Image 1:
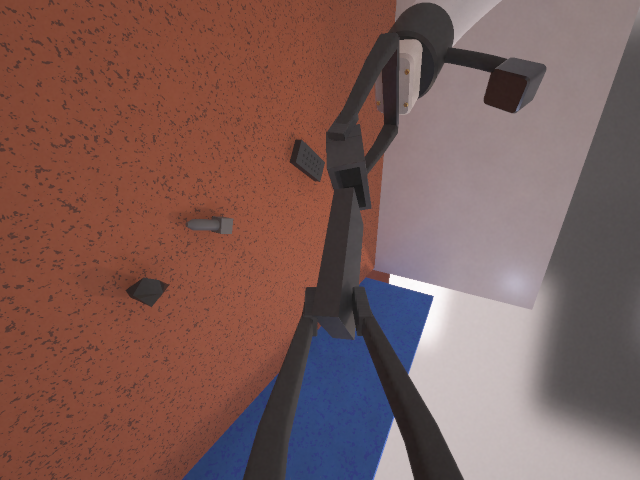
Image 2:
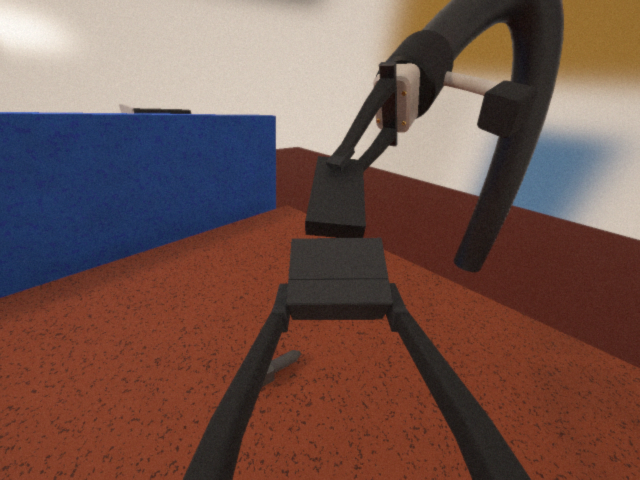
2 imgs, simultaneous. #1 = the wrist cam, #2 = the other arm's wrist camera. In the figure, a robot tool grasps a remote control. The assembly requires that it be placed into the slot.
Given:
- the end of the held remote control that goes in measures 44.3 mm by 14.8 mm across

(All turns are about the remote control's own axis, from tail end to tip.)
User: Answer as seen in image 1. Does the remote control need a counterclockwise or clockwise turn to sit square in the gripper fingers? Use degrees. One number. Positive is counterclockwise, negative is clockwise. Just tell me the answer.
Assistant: -17
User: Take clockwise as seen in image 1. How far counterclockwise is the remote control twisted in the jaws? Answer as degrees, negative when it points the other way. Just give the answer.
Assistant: 17
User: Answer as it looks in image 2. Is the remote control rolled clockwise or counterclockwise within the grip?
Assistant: Clockwise
